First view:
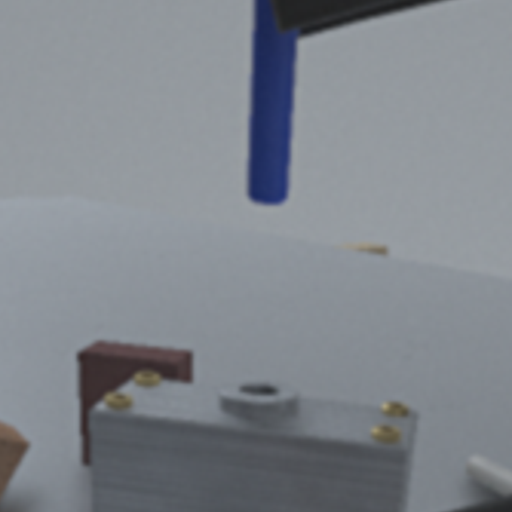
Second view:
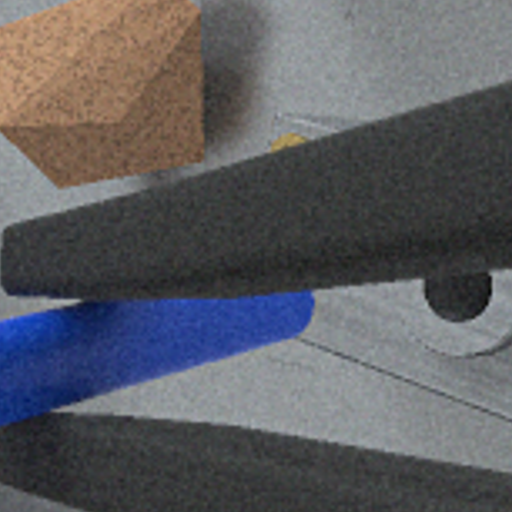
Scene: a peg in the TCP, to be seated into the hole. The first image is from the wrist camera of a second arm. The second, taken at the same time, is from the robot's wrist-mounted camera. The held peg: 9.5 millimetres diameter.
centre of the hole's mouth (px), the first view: (259, 389)
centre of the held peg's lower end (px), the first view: (267, 201)
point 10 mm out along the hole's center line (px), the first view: (261, 348)
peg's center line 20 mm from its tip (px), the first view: (271, 103)
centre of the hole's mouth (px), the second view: (457, 285)
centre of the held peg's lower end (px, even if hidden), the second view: (283, 297)
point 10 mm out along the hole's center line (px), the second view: (421, 288)
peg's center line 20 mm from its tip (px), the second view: (181, 324)
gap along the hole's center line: 43.1 mm
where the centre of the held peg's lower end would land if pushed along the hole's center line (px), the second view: (456, 284)
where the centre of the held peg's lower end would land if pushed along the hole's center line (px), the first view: (258, 389)
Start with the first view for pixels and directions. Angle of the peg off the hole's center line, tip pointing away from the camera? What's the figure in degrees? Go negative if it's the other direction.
6
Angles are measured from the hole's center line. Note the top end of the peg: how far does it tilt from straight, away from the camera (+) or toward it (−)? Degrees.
-6°
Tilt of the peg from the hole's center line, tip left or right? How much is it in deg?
0 deg
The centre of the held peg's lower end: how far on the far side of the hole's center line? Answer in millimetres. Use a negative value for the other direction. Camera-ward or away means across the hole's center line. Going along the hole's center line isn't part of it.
0.1
